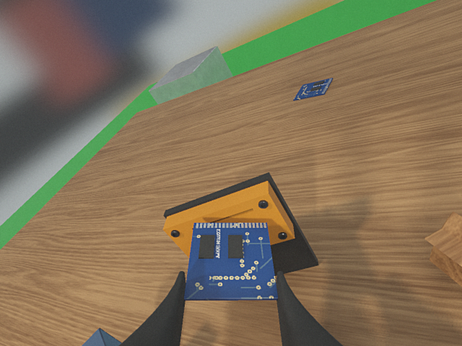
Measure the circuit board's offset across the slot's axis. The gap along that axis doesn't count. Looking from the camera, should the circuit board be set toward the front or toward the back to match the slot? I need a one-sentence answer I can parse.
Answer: It should be set toward the back.
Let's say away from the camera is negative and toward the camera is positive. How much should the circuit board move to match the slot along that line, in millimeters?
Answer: -6.1 mm
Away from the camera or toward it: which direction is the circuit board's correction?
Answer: Away from the camera.
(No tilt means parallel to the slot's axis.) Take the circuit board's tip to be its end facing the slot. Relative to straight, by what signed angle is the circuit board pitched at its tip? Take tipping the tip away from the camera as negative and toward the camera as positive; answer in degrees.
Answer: -2.3°
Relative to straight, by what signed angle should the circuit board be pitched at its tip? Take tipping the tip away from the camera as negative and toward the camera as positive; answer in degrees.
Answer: +2.3°
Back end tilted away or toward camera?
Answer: toward
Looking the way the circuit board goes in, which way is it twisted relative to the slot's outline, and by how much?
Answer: Clockwise, 27.9°
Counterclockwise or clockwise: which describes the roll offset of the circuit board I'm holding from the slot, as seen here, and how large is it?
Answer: Clockwise, 27.9°.
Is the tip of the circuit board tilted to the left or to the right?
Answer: The tip is tilted to the left.
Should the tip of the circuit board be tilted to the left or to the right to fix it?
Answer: The tip should be tilted to the right.
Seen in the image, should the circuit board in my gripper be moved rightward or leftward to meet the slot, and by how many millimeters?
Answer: Leftward, 5.0 mm
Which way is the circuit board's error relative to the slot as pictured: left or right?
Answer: Right
